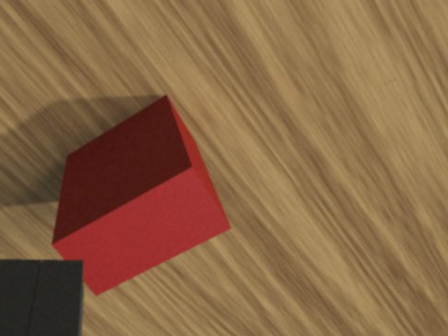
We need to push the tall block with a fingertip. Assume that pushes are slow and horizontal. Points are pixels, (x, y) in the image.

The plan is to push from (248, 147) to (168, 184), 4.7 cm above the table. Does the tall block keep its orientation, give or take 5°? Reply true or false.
true
